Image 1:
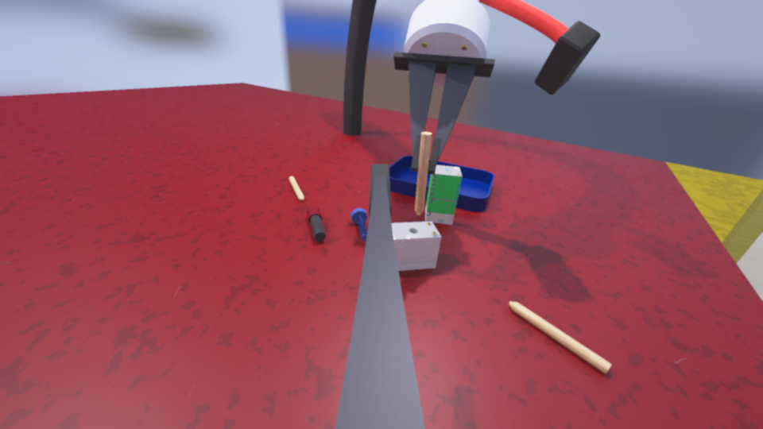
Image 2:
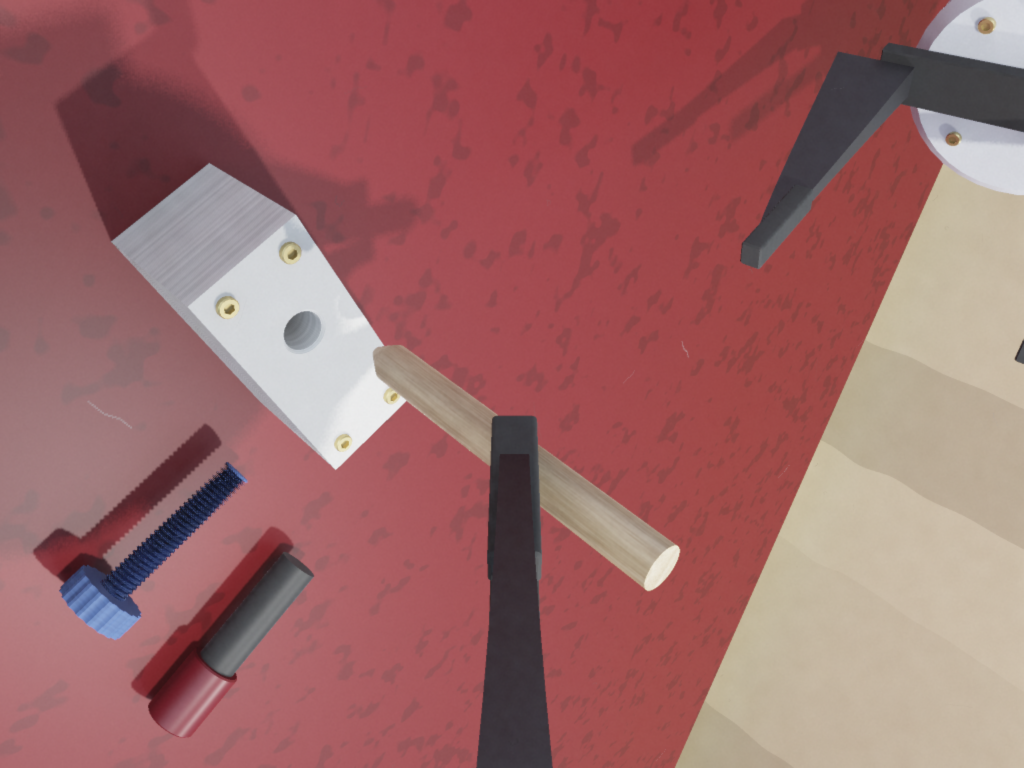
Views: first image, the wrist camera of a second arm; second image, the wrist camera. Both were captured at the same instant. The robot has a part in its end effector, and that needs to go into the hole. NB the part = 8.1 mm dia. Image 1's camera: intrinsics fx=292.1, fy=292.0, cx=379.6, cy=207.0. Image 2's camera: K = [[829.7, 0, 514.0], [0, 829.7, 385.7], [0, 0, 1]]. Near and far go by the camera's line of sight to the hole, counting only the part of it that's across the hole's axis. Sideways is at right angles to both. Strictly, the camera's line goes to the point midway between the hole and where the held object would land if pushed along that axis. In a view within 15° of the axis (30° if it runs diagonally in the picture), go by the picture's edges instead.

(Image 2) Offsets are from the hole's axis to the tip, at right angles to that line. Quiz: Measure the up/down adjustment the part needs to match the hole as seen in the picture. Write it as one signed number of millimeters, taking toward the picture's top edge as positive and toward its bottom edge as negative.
-6 mm
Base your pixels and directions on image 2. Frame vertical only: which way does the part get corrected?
Toward the bottom
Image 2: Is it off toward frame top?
Yes
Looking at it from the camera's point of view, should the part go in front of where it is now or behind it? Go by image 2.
front
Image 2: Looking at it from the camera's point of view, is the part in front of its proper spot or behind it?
behind
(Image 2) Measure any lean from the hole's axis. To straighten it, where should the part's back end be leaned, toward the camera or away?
It should be leaned toward the camera.
